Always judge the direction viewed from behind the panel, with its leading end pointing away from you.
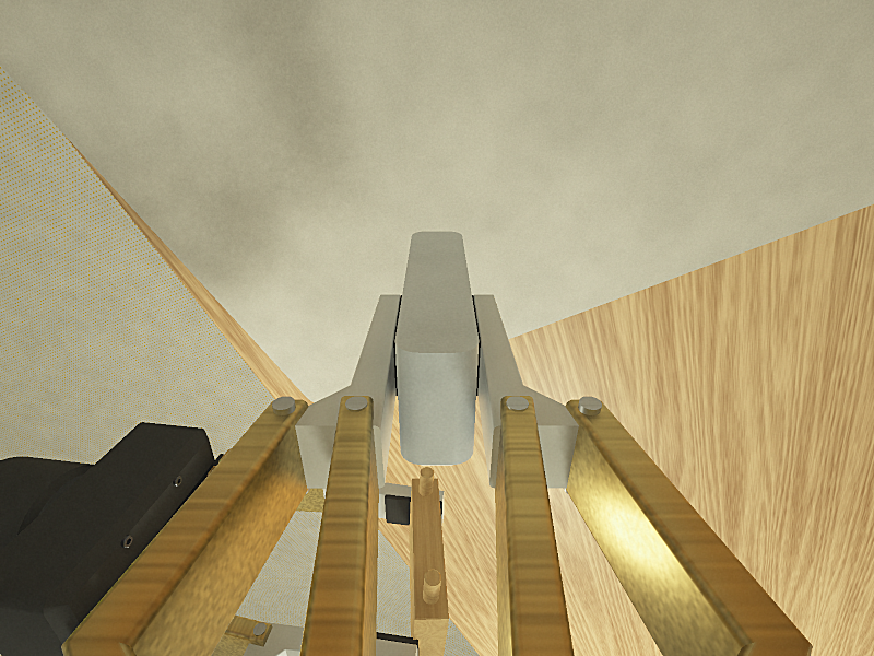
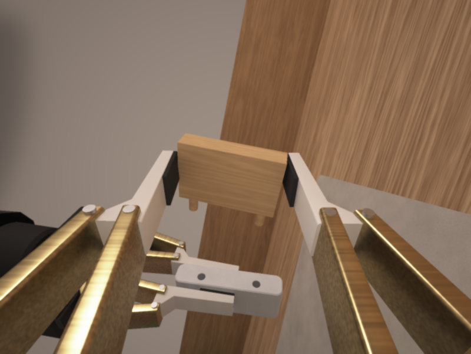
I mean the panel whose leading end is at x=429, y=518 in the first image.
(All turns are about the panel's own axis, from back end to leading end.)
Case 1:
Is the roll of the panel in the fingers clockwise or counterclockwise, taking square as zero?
Clockwise
